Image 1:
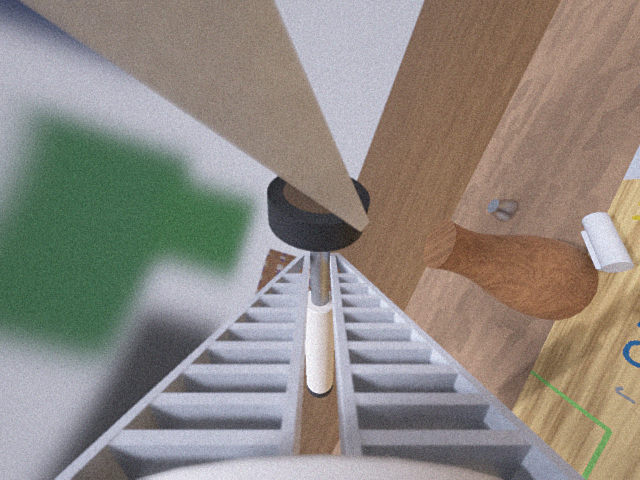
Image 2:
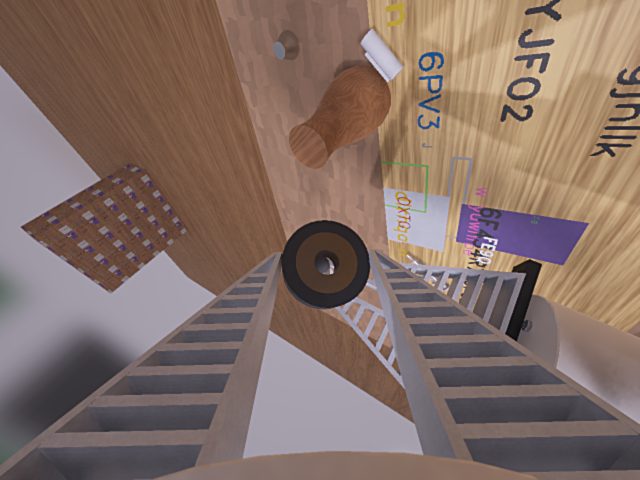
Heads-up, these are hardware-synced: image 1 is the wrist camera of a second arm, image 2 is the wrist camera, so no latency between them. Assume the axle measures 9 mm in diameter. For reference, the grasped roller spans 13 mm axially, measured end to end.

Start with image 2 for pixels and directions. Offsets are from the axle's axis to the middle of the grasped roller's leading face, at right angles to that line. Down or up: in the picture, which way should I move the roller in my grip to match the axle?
up
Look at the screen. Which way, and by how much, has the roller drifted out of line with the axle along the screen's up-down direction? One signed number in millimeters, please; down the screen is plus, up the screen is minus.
+2.3 mm
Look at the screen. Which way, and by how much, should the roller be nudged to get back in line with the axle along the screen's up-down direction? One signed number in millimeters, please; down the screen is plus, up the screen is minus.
-2.3 mm
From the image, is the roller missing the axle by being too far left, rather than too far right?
No
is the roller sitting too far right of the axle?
yes
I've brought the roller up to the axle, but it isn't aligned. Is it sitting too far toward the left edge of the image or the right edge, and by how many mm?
The right edge, 1.1 mm
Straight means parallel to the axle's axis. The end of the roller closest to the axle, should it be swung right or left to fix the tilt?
It should be swung right.
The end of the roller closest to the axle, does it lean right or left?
It leans left.
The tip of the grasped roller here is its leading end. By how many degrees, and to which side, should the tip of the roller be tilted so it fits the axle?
10° to the right
